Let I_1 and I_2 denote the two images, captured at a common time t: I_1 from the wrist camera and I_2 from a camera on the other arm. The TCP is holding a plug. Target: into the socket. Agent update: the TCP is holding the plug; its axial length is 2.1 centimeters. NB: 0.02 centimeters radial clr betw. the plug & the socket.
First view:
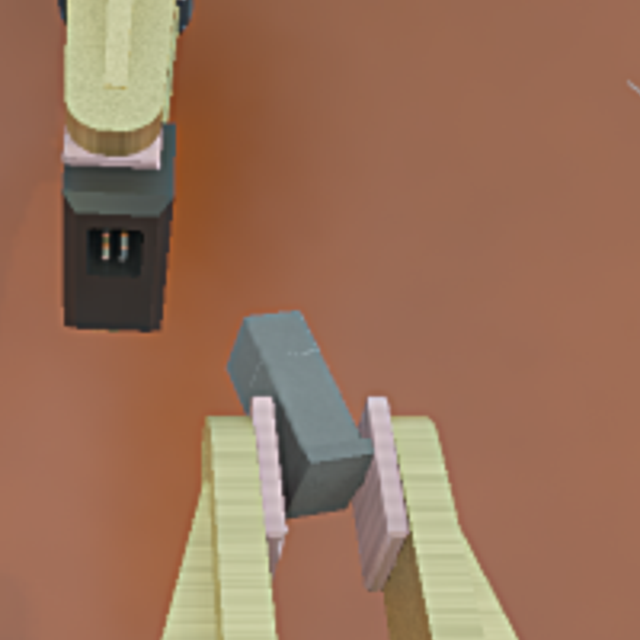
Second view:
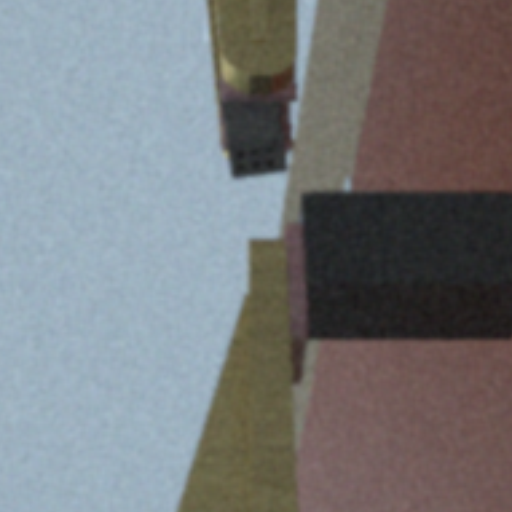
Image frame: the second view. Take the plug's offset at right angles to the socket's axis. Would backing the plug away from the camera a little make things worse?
Yes

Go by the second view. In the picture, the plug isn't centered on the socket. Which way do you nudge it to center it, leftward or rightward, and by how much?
Rightward, 16.3 mm

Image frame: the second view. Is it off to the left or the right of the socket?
left

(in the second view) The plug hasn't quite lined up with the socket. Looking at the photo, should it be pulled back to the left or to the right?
It should be pulled back to the right.

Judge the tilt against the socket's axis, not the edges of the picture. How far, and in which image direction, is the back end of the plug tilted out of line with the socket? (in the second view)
3.8° to the left

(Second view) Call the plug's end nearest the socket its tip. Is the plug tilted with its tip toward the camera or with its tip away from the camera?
It's tilted 18.1° with its tip toward the camera.

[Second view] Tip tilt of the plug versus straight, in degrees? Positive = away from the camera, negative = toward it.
-18.1°

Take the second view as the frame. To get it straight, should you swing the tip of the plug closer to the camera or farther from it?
farther
